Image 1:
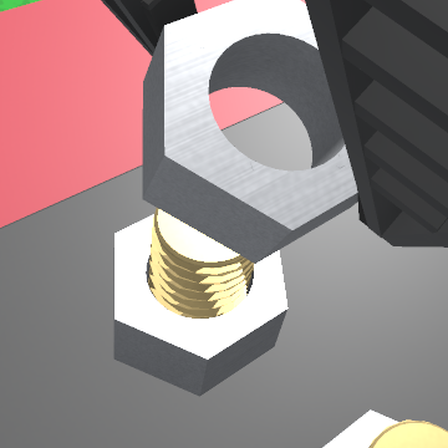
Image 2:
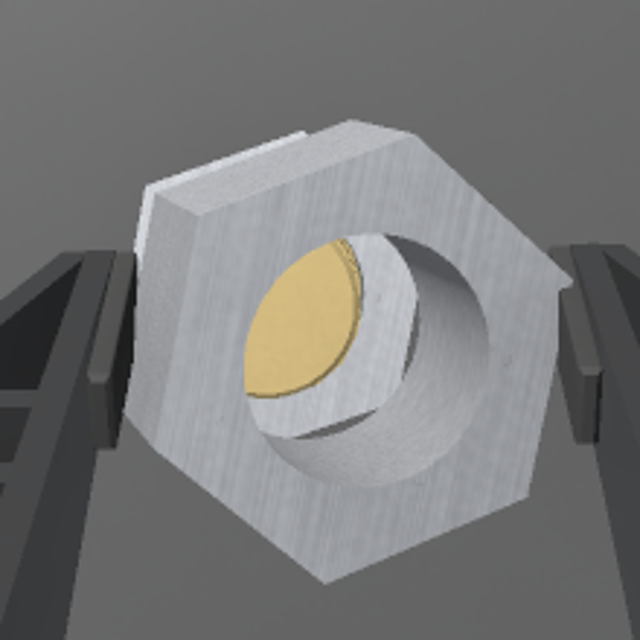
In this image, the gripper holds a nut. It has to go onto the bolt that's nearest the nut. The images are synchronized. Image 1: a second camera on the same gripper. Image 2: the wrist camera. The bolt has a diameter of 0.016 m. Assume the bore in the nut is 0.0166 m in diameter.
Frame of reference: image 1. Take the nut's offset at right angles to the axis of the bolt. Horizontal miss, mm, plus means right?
3 mm

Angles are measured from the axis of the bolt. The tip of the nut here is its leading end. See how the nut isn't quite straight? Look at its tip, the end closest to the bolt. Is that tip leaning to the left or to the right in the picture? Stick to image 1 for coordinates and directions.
Left

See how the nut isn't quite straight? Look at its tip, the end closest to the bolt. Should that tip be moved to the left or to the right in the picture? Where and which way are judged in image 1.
Right

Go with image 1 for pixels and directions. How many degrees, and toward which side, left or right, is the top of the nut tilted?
10.7 degrees, right

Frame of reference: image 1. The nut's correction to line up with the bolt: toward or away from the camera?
Away

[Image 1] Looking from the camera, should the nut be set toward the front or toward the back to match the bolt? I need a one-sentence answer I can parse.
It should be set toward the back.

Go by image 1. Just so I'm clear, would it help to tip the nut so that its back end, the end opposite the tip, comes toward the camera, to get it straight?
No

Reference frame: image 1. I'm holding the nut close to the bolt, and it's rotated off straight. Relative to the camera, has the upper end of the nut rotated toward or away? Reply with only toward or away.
toward
